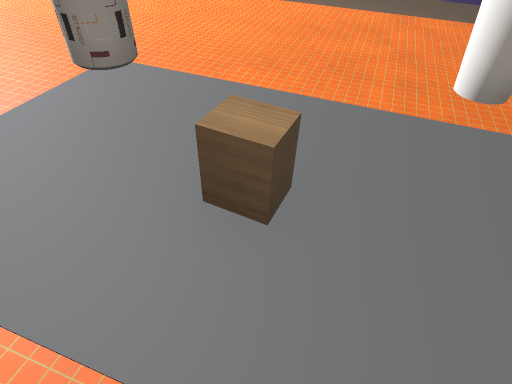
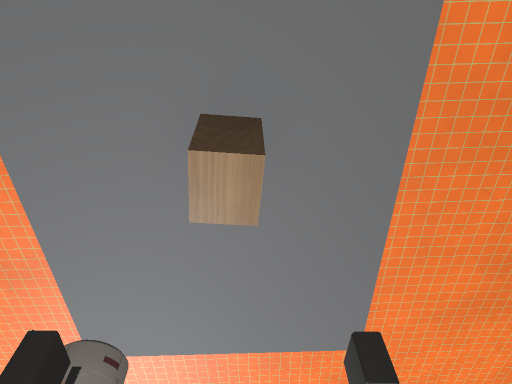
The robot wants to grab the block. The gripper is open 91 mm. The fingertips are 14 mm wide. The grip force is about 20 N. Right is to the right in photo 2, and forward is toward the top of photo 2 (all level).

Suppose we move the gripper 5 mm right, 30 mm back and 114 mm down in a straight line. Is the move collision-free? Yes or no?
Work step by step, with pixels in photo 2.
Path of the gripper's tip: [208, 347] to [236, 216]
Height above the table: 156 mm to 42 mm
Nothing is in the way.
Answer: Yes
